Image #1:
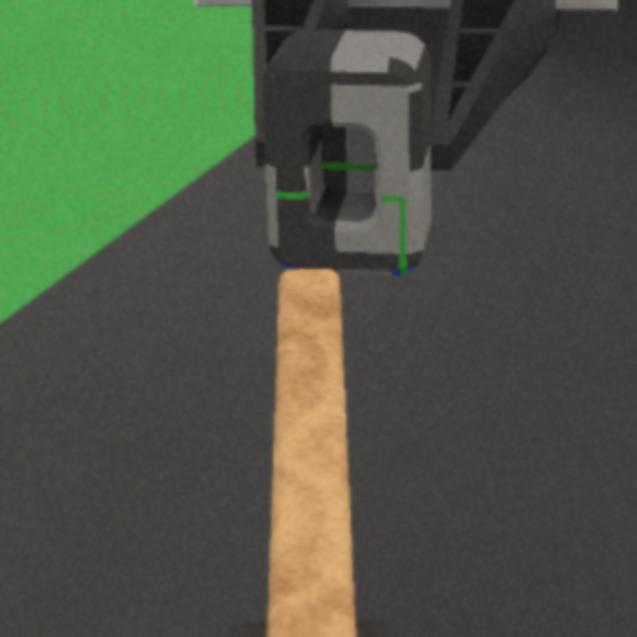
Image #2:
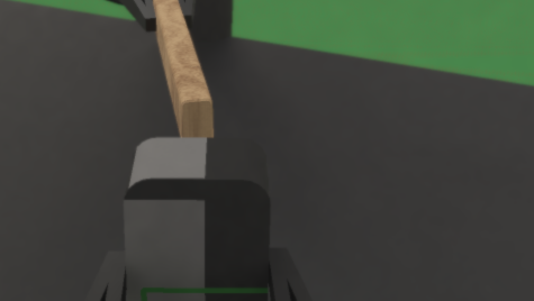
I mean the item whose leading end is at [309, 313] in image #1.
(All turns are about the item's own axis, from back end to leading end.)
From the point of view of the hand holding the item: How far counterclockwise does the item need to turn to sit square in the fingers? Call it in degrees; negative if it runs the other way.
0
